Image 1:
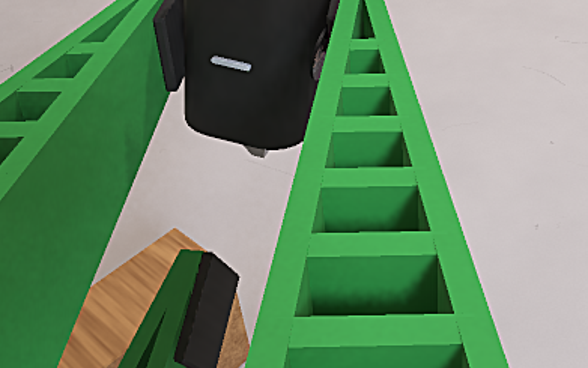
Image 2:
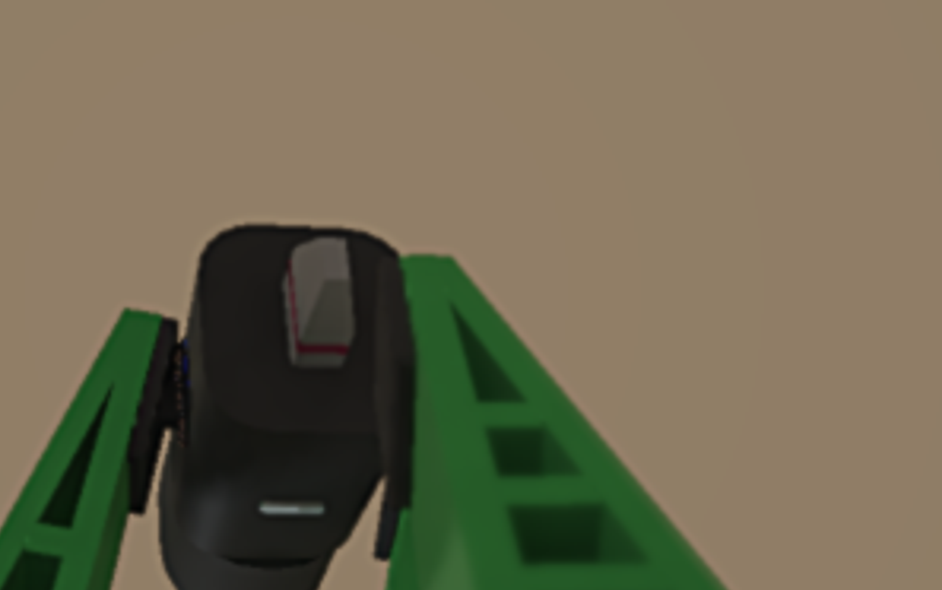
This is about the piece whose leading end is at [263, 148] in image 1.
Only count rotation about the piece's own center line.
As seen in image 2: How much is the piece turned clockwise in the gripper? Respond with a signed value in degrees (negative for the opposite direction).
-14.5
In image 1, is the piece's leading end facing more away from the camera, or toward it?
away
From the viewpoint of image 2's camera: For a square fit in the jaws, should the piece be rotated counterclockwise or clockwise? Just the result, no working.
clockwise
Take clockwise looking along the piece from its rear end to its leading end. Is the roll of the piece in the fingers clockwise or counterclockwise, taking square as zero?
clockwise
